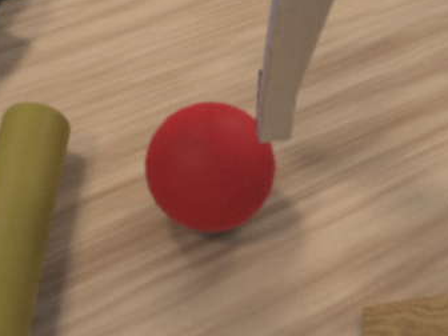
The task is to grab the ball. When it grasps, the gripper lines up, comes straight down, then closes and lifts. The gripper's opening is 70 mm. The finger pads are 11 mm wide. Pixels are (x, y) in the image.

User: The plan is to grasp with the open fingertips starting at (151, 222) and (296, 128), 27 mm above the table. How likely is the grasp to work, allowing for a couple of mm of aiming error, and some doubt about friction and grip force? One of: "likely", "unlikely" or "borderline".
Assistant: likely
